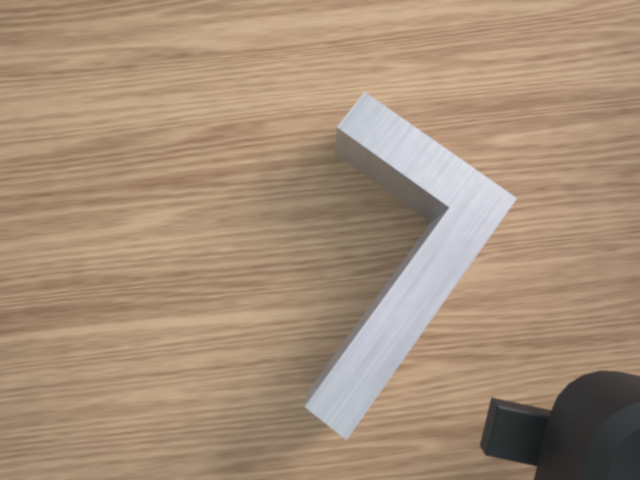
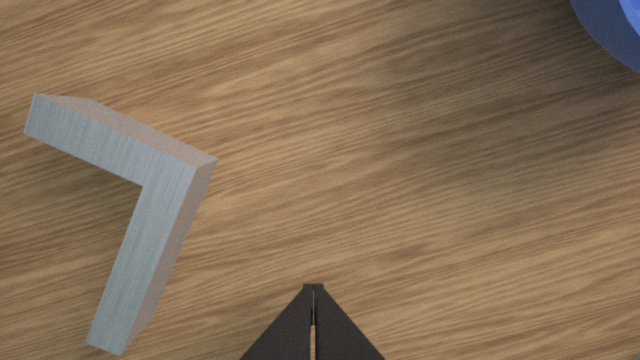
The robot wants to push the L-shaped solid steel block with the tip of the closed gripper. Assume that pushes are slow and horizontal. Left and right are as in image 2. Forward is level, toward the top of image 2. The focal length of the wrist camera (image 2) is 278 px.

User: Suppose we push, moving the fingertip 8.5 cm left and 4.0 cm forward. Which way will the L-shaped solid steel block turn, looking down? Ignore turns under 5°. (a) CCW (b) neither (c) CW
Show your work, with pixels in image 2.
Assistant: The push goes from (313, 292) to (135, 219).
In image 2, it goes mostly left.
The center of mass is at (142, 213). Projected to the push's height, it's at (134, 218).
The push's line passes through the center of mass.
Pushing left, through the center of mass, slides it with almost no turn.
Answer: b

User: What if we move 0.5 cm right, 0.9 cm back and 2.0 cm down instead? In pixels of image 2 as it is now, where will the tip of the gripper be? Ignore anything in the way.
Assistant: (321, 285)
